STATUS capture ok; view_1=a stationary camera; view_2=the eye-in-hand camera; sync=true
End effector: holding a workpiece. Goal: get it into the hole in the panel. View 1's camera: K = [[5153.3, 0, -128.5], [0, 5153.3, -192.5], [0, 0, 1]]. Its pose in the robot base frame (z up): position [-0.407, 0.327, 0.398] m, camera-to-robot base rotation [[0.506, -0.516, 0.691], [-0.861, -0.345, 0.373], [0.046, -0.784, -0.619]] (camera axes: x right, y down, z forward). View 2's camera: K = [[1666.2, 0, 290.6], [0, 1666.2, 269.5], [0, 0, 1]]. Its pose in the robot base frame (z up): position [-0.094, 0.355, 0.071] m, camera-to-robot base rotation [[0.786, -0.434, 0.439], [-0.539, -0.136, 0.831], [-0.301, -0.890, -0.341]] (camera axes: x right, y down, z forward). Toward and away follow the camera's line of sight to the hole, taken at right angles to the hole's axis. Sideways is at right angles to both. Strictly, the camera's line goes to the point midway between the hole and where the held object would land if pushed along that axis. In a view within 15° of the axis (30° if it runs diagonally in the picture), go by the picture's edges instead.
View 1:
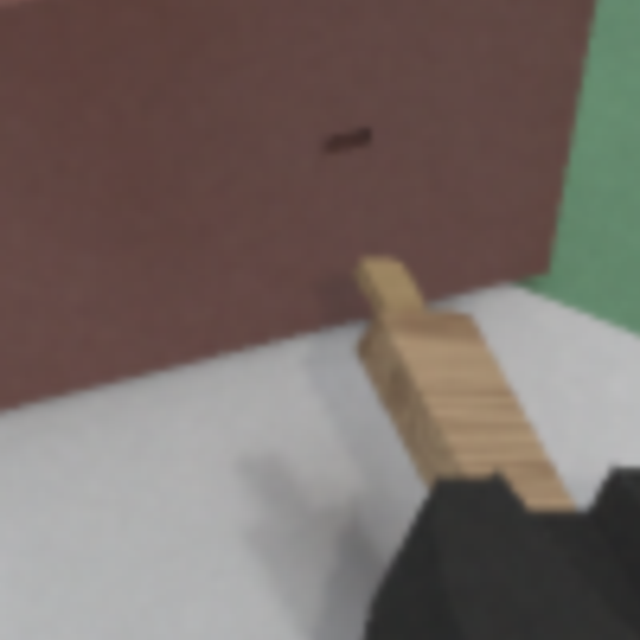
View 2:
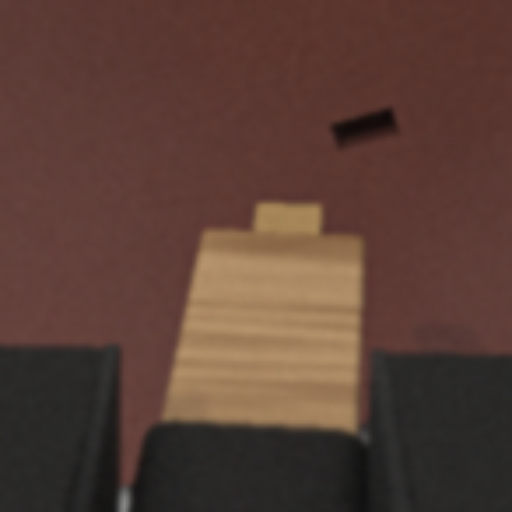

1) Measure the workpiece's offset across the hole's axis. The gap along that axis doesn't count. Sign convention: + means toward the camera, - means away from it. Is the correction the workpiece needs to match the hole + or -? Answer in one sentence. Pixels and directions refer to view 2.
The correction is +.
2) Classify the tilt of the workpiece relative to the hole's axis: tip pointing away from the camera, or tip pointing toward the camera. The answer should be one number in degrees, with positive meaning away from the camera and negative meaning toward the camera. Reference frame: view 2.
-7
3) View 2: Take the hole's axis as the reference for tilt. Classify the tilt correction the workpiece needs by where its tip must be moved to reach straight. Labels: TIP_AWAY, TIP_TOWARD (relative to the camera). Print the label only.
TIP_AWAY
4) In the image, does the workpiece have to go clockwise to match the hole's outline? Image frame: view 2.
No.
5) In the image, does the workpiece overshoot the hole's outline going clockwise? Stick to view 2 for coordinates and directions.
Yes.
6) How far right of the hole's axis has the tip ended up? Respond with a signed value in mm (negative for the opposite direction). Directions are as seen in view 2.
-6
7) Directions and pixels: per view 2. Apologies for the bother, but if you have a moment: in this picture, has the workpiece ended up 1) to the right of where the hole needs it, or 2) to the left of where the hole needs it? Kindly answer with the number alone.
2
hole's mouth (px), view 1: [347, 141]
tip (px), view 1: [377, 266]
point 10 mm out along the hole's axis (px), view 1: [388, 201]
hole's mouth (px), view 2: [364, 129]
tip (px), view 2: [289, 214]
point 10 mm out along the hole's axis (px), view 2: [363, 164]
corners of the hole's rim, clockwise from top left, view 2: [329, 124], [391, 106], [399, 133], [338, 151]
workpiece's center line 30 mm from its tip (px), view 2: [263, 427]
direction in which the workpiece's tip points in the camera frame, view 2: [0.06, -0.48, 0.88]
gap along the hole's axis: 19 mm
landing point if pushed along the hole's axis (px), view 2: [301, 142]
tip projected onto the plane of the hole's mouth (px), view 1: [298, 150]
